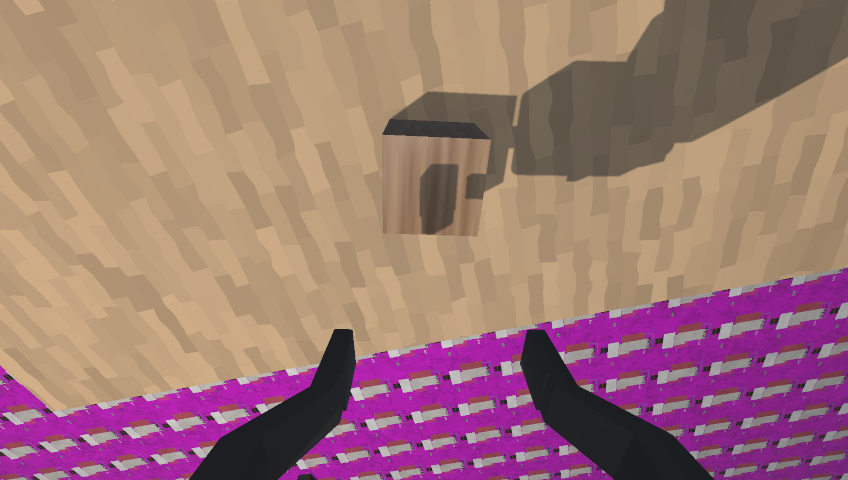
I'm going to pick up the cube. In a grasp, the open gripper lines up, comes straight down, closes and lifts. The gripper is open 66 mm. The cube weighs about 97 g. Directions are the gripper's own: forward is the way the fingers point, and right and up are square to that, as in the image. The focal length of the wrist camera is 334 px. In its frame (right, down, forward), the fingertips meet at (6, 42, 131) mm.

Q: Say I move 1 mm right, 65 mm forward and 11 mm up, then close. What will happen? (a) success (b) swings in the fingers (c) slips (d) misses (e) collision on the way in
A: d
